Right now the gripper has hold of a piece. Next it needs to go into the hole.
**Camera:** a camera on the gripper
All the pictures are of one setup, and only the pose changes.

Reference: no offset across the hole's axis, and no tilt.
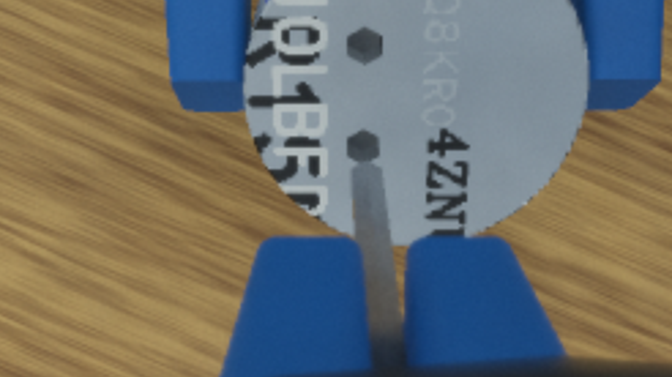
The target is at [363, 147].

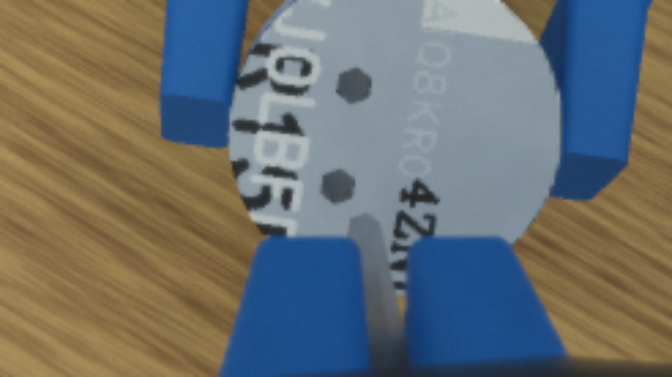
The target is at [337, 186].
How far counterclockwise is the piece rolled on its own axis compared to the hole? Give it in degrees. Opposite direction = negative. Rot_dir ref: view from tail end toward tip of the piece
-1.7
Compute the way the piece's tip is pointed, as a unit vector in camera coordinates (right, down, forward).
[0.01, -0.25, 0.97]

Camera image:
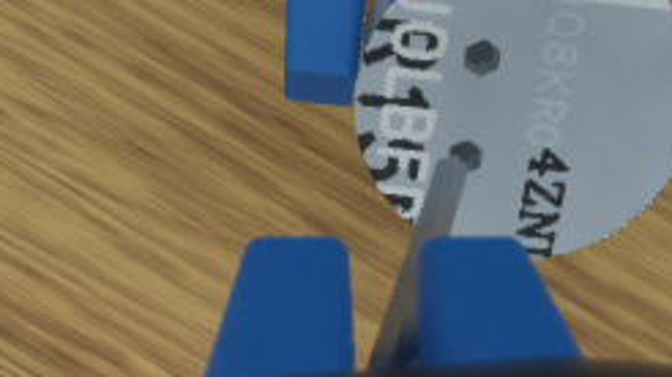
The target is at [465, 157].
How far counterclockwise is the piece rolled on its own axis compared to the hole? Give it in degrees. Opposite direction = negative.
-3.7
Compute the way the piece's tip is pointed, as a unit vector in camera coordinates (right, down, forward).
[0.23, -0.42, 0.88]

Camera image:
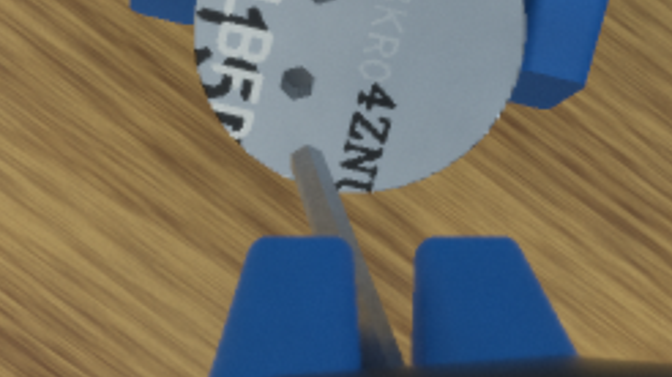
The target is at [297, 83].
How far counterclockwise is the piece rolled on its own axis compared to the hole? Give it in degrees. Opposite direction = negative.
+14.1
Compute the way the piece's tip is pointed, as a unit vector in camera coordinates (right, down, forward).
[-0.14, -0.45, 0.88]

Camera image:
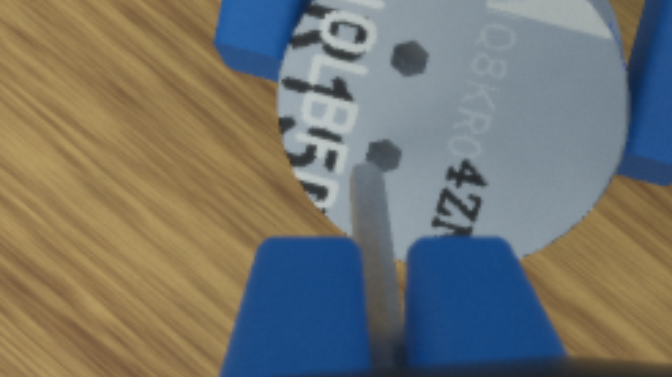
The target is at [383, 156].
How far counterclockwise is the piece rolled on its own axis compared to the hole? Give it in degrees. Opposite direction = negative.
-0.9
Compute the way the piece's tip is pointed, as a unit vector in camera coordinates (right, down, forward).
[0.02, -0.41, 0.91]

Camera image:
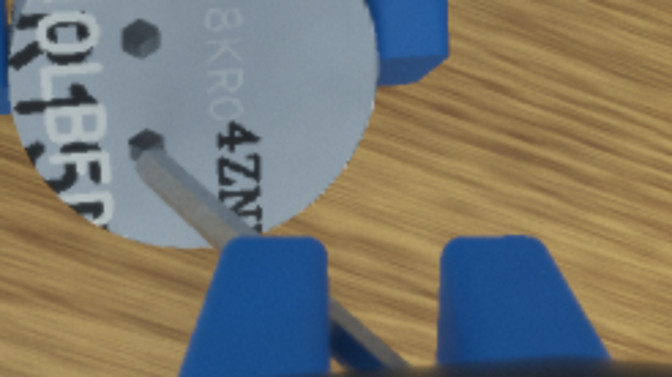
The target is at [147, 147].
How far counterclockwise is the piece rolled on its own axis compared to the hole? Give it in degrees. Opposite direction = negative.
+21.7
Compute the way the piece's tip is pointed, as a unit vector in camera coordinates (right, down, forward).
[-0.53, -0.43, 0.73]

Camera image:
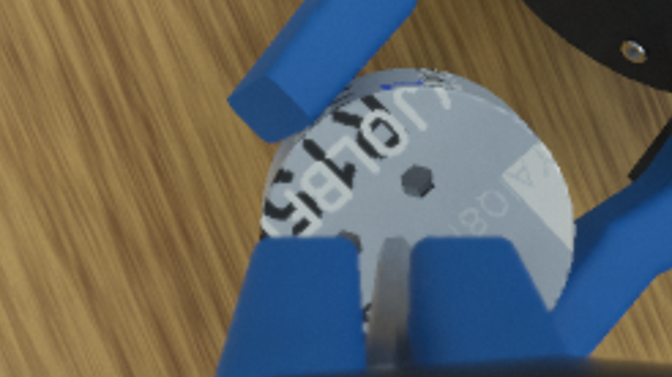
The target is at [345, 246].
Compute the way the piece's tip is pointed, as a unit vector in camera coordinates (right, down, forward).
[0.10, -0.18, 0.98]
